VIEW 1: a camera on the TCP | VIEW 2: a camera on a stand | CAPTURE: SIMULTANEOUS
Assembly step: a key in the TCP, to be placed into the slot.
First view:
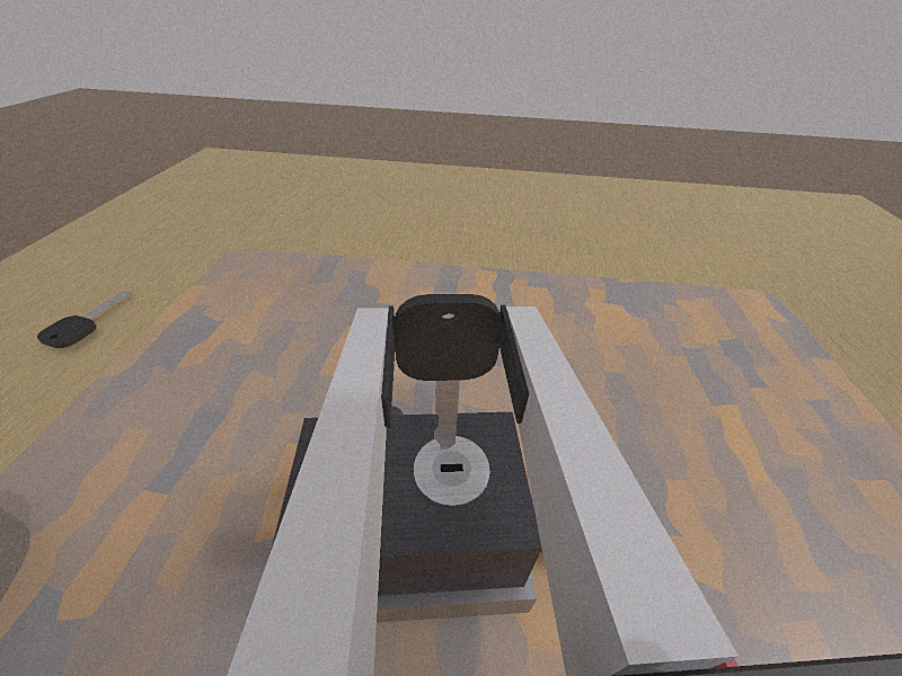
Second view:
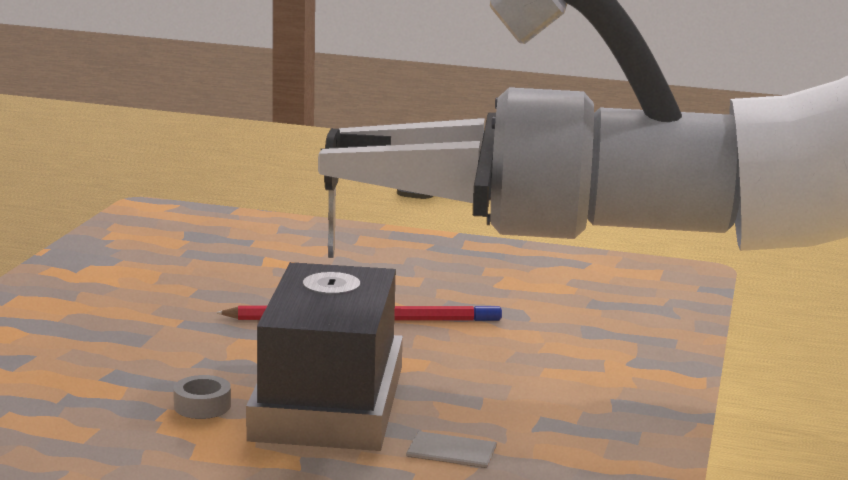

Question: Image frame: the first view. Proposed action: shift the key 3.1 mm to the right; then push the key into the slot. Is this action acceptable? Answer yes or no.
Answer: Yes. It's already straight, so go ahead.
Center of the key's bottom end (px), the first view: (443, 446)
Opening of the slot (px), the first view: (451, 468)
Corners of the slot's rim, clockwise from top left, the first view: (440, 464), (462, 463), (463, 471), (440, 472)
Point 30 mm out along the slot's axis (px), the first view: (455, 412)
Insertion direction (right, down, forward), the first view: [-0.03, 0.74, 0.67]
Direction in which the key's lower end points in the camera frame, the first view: [-0.03, 0.74, 0.67]
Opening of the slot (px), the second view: (331, 282)
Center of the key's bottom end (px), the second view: (331, 257)
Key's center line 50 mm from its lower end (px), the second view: (332, 148)
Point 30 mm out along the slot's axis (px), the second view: (332, 218)
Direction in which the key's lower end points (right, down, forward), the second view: [-0.04, 0.94, 0.33]
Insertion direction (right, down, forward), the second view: [-0.04, 0.94, 0.33]
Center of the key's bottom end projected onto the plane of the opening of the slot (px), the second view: (330, 284)
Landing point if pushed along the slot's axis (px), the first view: (442, 468)
